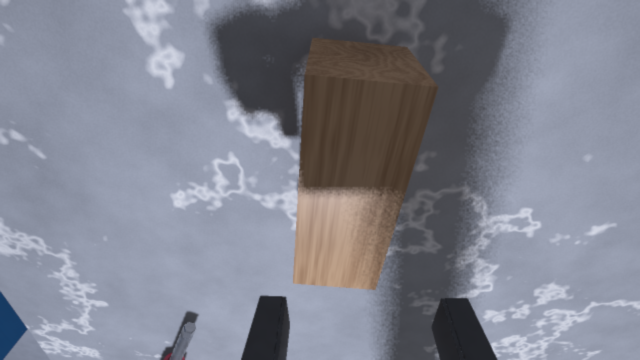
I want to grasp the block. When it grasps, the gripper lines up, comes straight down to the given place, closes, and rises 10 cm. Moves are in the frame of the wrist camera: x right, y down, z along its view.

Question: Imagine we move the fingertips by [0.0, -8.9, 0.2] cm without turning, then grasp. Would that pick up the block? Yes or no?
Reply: Yes
